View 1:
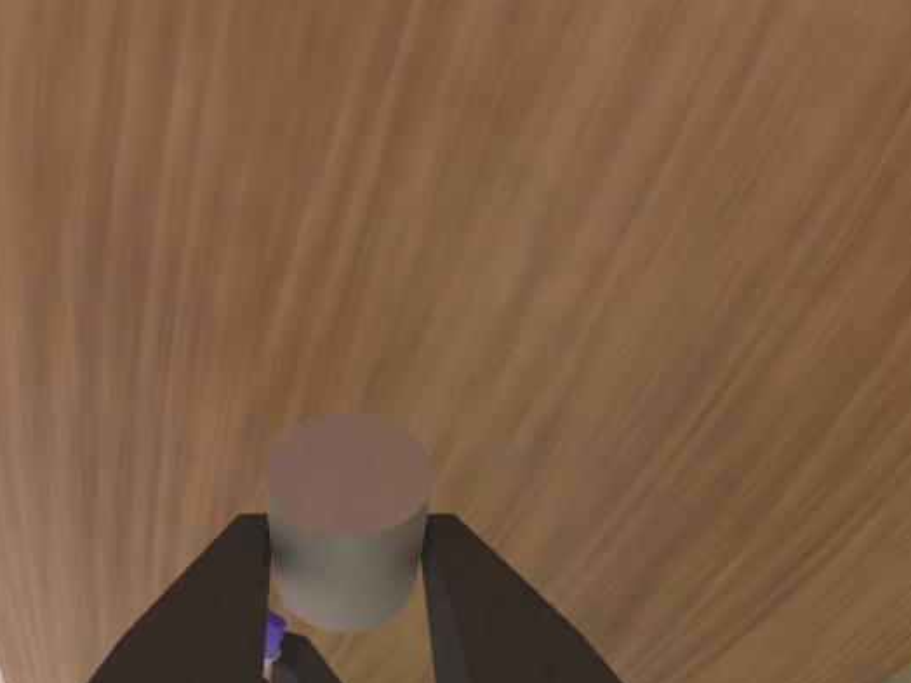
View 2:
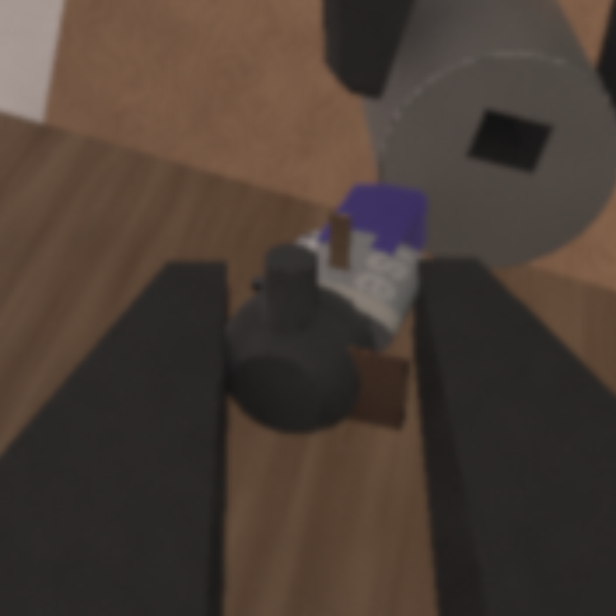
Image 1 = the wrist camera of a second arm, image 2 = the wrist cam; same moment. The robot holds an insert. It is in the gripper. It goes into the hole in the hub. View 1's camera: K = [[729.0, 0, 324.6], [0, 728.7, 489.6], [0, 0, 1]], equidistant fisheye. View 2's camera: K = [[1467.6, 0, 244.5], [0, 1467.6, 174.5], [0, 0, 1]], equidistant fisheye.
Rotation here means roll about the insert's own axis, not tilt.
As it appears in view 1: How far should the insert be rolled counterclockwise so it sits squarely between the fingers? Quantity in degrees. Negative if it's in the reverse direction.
-1
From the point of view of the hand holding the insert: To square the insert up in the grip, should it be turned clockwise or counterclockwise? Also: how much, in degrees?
1° counterclockwise
